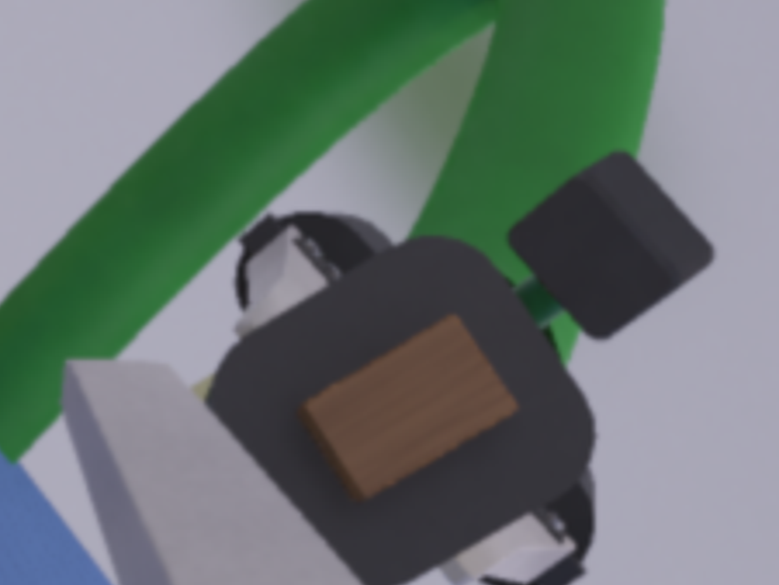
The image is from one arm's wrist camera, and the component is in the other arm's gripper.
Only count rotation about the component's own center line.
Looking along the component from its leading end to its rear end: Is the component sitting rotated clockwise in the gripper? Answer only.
Yes
